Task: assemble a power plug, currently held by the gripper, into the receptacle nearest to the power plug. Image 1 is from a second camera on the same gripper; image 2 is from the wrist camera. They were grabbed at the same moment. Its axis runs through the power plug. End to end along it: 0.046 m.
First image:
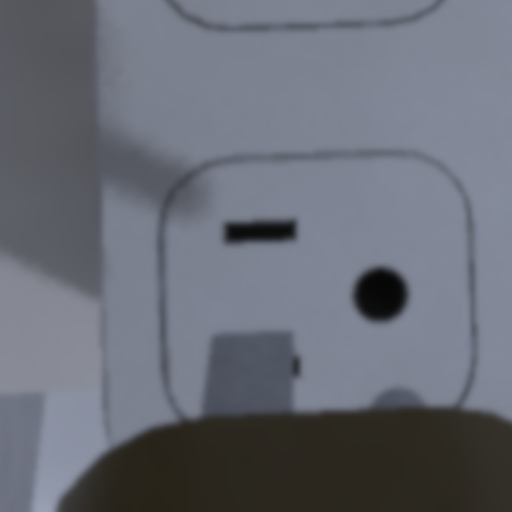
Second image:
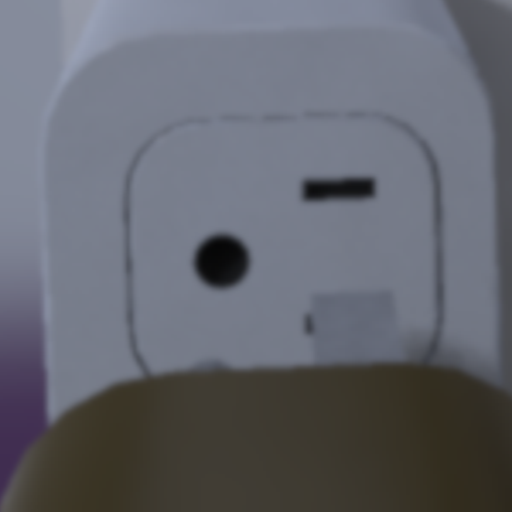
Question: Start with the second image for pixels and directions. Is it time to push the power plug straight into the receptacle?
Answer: Yes. It's lined up and straight, so slide it straight in.
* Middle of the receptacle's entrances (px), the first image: [317, 297]
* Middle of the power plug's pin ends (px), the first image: [321, 417]
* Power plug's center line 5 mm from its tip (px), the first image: [322, 462]
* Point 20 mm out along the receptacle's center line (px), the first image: [320, 439]
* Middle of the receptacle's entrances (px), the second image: [285, 258]
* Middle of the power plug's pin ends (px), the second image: [286, 382]
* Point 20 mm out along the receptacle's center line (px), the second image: [289, 402]
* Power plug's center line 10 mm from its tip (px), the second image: [289, 474]
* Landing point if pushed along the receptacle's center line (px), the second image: [283, 259]
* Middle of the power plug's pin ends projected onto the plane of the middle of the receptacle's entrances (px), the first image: [319, 296]
